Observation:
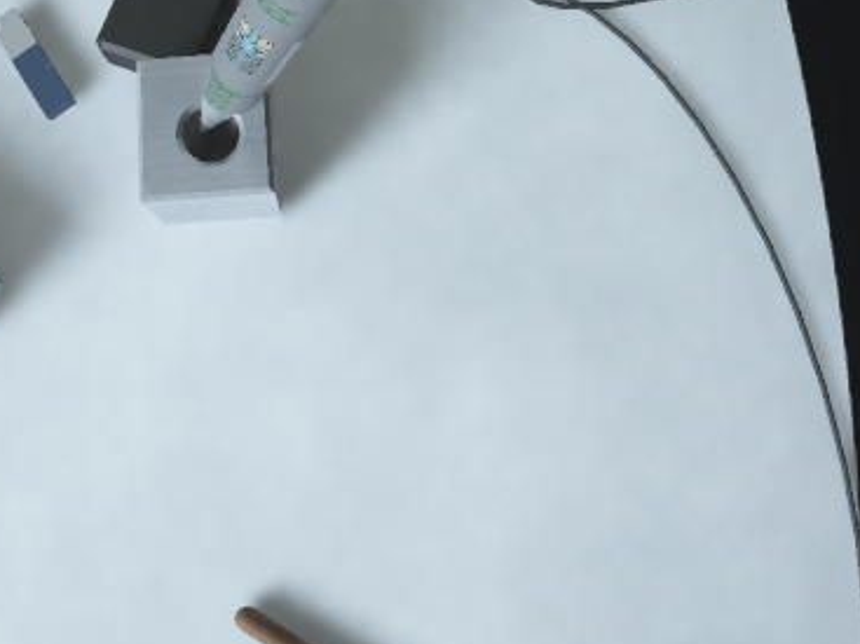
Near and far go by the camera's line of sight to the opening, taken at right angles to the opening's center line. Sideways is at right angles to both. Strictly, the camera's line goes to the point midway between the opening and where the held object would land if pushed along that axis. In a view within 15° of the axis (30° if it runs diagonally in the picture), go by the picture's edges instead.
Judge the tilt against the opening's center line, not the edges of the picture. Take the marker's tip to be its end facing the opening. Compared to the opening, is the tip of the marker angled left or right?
Left.

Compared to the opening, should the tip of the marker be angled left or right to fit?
Right.

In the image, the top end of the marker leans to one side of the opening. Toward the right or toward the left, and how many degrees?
Toward the right, 20°

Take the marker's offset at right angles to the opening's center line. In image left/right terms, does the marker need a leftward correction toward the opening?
No

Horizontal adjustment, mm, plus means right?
1.4 mm

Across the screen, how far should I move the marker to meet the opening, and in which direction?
1.4 mm to the right
